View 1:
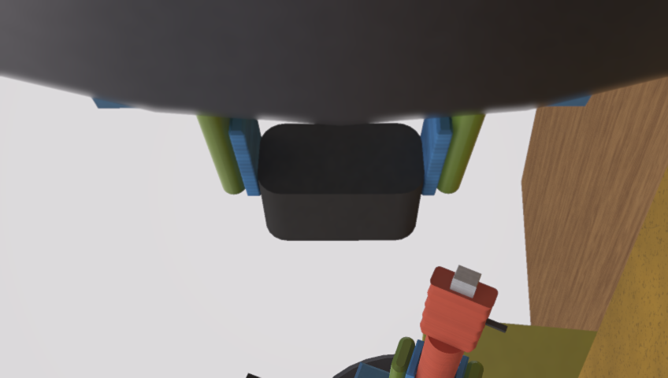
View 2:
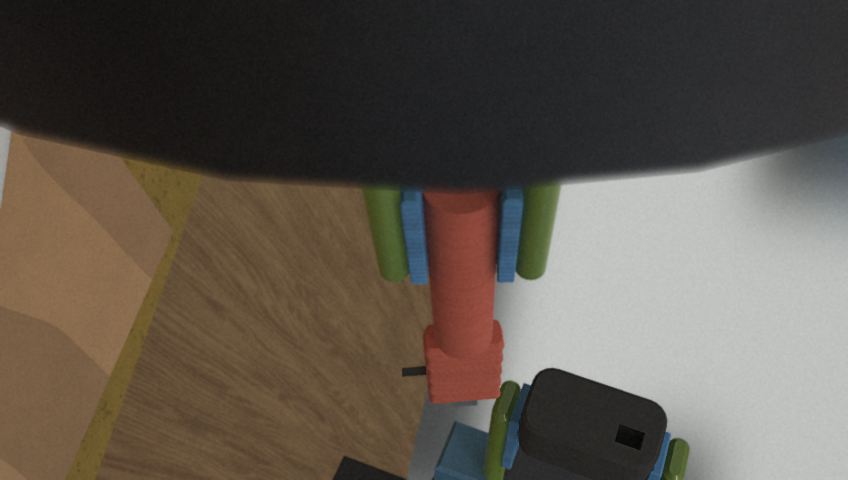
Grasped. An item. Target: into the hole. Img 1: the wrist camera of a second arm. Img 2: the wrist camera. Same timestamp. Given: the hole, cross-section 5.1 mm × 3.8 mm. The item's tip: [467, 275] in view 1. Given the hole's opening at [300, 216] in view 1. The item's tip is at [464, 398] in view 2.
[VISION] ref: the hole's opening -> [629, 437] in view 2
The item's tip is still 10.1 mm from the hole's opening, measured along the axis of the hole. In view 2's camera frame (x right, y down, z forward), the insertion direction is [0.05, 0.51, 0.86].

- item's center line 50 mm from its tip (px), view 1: [437, 366]
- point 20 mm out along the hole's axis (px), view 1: [305, 266]
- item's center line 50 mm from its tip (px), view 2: [462, 273]
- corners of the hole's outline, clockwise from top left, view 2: [619, 424], [645, 433], [640, 450], [614, 441]
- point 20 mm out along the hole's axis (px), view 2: [647, 401]
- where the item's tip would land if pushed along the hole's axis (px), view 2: [464, 415]
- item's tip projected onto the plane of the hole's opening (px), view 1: [475, 250]

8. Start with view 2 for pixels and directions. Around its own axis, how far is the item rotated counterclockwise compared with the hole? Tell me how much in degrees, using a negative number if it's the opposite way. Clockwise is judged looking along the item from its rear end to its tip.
25

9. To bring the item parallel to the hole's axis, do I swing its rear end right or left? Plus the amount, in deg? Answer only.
0°

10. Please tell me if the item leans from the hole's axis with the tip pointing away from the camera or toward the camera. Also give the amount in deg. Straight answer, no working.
0°

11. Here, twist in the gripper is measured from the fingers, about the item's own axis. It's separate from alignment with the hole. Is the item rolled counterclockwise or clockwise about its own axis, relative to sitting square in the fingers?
counterclockwise
